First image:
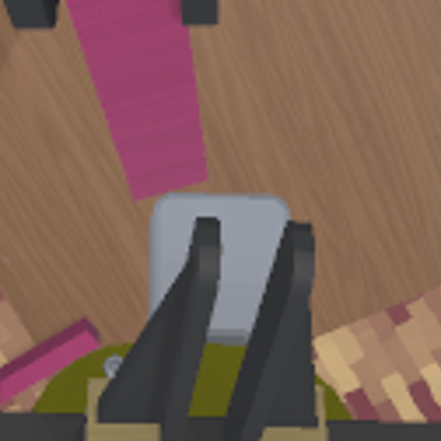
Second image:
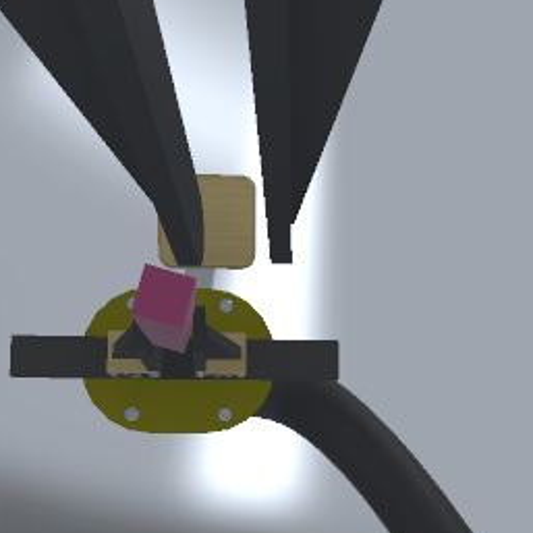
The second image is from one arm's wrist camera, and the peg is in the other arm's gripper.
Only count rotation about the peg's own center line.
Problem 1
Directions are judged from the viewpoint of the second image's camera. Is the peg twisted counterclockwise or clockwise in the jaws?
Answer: clockwise

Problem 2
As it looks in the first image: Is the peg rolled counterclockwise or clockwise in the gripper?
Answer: counterclockwise

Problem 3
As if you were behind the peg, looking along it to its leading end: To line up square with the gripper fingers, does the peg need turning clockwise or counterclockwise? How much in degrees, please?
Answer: 15° clockwise

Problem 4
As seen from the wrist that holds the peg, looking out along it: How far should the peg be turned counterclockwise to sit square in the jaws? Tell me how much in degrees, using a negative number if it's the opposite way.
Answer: -15
